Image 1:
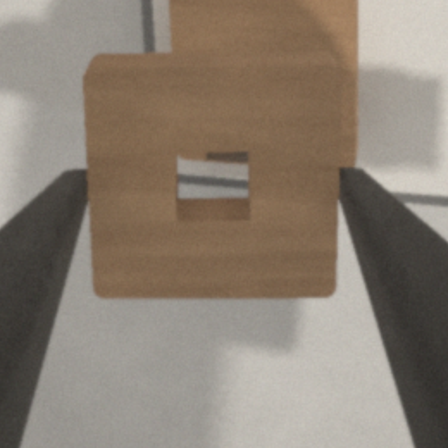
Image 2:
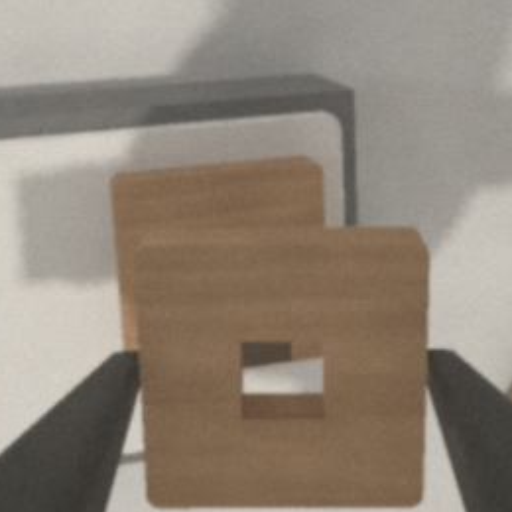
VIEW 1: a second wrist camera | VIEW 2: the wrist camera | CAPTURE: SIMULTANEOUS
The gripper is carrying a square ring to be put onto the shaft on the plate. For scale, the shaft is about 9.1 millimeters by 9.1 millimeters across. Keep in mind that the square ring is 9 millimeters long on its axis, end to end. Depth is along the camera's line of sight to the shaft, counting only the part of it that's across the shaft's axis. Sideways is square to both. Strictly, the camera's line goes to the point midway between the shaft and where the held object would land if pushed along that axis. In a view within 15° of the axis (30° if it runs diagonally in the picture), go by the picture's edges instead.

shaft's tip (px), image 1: (227, 140)
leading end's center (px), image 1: (212, 165)
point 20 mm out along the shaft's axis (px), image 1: (200, 186)
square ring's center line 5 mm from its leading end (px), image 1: (212, 177)
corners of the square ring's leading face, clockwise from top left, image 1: (89, 53), (334, 50), (329, 271), (99, 272)
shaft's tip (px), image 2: (265, 340)
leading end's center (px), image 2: (282, 356)
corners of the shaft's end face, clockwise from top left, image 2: (238, 319), (289, 312), (291, 360), (241, 368)
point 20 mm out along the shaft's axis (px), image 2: (296, 391)
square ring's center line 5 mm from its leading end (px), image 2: (282, 370)
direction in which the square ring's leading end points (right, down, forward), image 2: [0.02, -0.22, 0.97]
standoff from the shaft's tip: 9.4 mm
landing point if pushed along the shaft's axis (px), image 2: (268, 333)
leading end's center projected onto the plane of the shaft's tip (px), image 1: (224, 144)

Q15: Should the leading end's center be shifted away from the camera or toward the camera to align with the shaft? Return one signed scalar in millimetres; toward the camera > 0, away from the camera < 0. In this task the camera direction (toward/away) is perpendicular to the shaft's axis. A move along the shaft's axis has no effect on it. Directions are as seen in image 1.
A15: 1.2

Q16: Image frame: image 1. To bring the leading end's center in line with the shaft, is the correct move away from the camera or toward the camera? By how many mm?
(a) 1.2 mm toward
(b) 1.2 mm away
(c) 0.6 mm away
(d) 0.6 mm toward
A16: a

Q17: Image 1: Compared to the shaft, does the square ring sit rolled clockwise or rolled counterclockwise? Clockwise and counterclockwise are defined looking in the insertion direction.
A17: clockwise

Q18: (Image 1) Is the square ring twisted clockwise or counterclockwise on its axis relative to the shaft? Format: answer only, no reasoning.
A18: clockwise

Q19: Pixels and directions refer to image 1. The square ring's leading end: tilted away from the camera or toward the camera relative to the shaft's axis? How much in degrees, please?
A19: 8 degrees away

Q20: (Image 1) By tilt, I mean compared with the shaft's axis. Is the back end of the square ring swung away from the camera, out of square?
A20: No

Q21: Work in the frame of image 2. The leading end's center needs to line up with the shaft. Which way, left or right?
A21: left

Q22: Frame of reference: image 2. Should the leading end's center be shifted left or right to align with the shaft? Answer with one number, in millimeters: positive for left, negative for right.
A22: 1.0
